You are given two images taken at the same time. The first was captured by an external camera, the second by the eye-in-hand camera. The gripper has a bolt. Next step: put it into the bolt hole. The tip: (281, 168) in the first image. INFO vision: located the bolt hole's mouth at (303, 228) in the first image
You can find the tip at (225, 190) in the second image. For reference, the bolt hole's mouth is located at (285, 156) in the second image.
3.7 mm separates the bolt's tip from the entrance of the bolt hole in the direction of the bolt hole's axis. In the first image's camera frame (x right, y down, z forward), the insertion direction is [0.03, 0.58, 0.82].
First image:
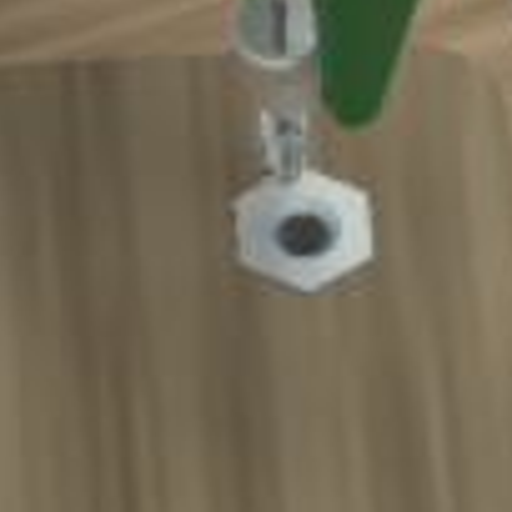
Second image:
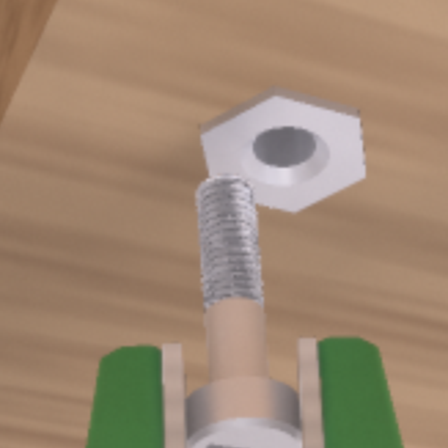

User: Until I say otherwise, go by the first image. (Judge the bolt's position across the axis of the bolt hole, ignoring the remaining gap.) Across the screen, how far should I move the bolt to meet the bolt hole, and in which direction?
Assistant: 2.4 mm to the right
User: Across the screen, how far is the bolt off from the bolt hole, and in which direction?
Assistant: 2.4 mm to the left
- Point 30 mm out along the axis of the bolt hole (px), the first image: (309, 53)
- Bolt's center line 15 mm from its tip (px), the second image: (236, 339)
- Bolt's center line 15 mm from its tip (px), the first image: (280, 85)
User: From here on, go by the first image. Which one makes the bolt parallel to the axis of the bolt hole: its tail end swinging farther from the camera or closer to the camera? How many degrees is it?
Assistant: 2° farther
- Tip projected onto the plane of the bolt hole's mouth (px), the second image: (223, 156)
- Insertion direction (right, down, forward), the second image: [-0.10, -0.84, 0.54]
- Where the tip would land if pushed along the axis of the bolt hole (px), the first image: (281, 189)
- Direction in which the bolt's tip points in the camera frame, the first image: [0.06, 0.55, 0.83]
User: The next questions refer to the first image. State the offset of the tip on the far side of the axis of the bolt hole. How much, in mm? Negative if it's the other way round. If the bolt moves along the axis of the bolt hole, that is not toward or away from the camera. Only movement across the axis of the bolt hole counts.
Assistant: 4.8
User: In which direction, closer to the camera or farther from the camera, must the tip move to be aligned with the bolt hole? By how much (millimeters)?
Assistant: 4.8 mm closer
